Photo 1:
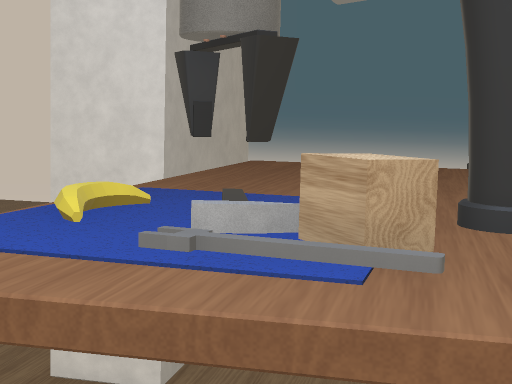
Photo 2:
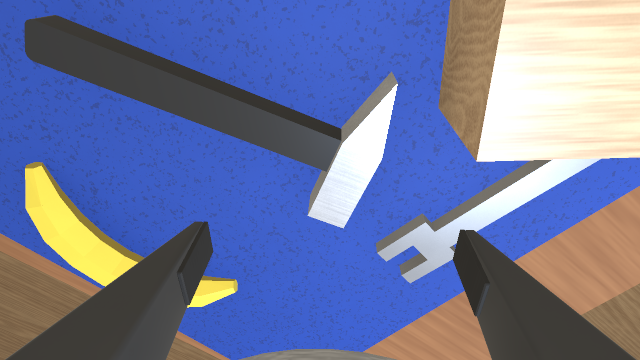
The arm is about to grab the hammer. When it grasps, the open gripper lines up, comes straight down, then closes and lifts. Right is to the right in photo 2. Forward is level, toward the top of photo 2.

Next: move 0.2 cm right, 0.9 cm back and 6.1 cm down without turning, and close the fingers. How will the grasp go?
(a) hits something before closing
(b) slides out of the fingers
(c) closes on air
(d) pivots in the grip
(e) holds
e

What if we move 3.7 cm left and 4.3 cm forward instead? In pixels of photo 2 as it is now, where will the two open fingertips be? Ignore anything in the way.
(99, 146) and (377, 153)

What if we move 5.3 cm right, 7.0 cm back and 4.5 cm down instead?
(330, 279) and (500, 286)
